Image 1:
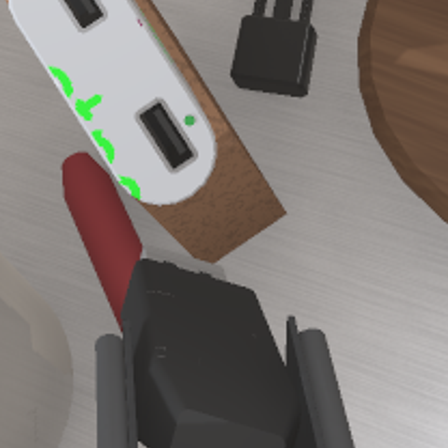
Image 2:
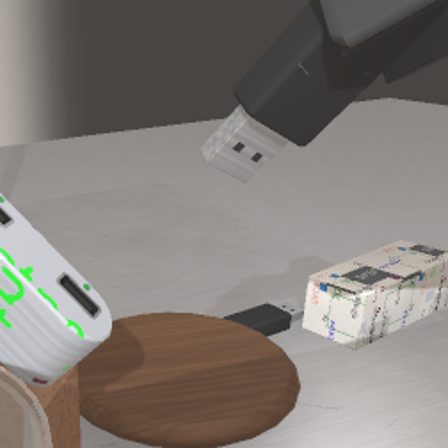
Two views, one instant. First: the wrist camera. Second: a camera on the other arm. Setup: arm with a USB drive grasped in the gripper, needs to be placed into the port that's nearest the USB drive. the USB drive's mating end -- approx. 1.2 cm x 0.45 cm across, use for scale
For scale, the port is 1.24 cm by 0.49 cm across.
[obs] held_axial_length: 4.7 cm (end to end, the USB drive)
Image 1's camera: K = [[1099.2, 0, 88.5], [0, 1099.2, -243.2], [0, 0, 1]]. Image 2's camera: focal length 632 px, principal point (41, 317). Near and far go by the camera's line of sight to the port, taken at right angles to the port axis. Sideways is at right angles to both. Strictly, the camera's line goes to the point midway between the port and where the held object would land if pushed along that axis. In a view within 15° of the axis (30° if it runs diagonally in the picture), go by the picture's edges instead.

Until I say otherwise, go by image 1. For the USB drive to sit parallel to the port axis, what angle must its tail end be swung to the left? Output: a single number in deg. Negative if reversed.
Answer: -1

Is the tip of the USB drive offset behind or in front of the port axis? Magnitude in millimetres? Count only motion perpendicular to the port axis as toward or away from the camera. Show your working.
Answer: Image 1: tip at (179, 269), port at (166, 135)
Image 2: tip at (222, 167), port at (79, 295)
Let g be the gap along the axis, d the offset away from image 1's camera, and s the offset to the right in image 1
s ≈ -5.3 mm
In image 1 it looks 17.8 mm out along the axis: 0.33 g + 0.94 d + 0.03 s = 17.8
In image 2 it looks 38.6 mm out along the axis: 0.85 g - 0.1 d + 0.53 s = 38.6
Solving: g = 48.9 mm, d = 1.9 mm
Final answer: Behind, 1.9 mm

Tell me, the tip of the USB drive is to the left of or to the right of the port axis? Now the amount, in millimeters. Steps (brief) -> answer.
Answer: Tip at (179, 269), port at (166, 135)
Gap along the axis ≈ 49.1 mm
Pushed straight in, it lands at (143, 154)
Its miss has a component of 27.8 px to the left
Scale that way ≈ 5.26 px/mm
Offset = 27.8 / 5.26 = 5.3 mm
Final answer: Left, 5.3 mm

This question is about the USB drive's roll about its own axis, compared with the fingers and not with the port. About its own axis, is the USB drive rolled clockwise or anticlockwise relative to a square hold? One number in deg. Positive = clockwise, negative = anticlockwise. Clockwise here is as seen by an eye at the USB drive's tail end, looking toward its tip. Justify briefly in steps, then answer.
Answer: Across its tip, its midline runs from (139, 258) to (218, 281)
Square in the fingers, that would run from (138, 271) to (220, 268)
So it's rolled about 18° clockwise
Final answer: 18

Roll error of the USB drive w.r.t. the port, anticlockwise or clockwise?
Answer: Anticlockwise

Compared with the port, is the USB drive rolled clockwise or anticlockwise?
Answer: Anticlockwise

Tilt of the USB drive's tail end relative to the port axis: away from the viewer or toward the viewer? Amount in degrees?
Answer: Toward, 4°

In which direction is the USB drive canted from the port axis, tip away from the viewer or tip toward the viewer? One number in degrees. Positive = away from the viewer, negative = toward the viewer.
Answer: 4
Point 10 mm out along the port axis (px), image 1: (173, 153)
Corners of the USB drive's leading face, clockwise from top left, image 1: (144, 243), (223, 266), (214, 296), (135, 273)
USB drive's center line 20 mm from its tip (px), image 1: (195, 331)
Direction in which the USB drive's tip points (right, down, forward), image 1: [-0.02, 0.07, 1.00]
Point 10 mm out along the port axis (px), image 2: (104, 271)
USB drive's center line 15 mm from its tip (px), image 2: (279, 107)
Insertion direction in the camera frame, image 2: [-0.58, 0.56, 0.59]
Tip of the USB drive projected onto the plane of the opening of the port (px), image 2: (72, 306)

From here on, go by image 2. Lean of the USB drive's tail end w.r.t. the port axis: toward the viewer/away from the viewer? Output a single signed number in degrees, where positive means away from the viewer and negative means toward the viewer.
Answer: 0

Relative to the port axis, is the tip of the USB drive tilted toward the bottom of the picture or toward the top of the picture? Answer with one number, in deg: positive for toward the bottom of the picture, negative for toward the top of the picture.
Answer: 4

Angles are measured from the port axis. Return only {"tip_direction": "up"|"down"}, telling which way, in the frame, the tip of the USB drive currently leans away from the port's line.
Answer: {"tip_direction": "down"}
